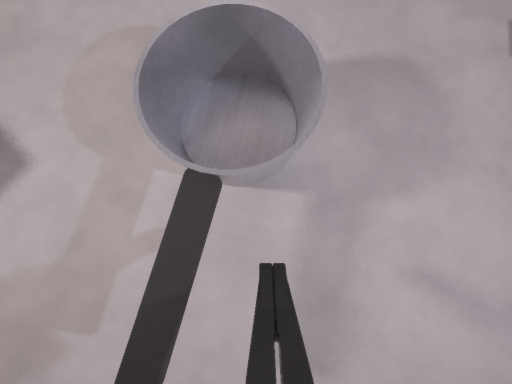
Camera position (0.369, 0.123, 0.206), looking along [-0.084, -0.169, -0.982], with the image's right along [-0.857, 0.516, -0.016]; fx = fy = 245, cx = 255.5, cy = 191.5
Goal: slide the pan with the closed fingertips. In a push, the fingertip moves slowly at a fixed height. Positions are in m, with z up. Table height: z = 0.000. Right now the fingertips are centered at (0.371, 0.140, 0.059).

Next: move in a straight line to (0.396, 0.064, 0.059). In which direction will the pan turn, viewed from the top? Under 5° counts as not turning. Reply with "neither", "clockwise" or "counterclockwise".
clockwise

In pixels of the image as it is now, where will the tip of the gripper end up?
(172, 178)
